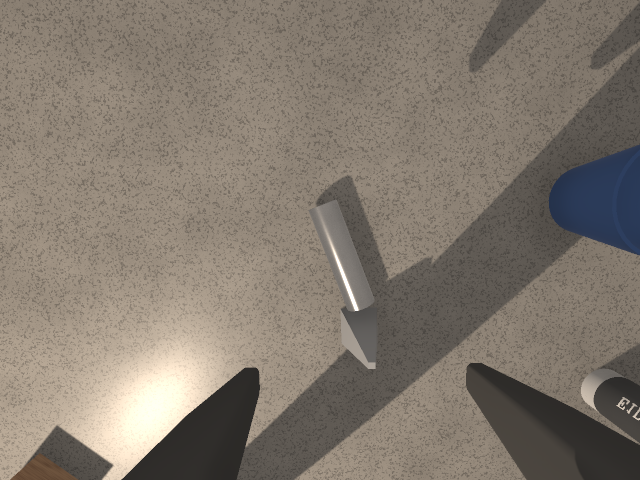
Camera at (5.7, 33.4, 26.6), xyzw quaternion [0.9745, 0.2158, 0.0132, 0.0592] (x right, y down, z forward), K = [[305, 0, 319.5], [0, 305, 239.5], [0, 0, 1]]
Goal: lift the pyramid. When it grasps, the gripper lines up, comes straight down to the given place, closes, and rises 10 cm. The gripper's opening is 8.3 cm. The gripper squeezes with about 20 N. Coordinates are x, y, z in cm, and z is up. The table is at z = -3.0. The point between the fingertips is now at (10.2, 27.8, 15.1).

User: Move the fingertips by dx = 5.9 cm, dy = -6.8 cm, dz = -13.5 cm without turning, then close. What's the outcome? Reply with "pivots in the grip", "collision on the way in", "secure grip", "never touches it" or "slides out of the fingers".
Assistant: never touches it

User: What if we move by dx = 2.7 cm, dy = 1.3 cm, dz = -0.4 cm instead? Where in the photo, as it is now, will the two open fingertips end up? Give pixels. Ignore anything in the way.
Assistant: (333, 374) and (533, 370)

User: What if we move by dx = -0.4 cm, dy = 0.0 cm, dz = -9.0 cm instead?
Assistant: (279, 303) and (399, 301)

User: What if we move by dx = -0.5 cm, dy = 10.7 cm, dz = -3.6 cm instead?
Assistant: (353, 142) and (526, 139)
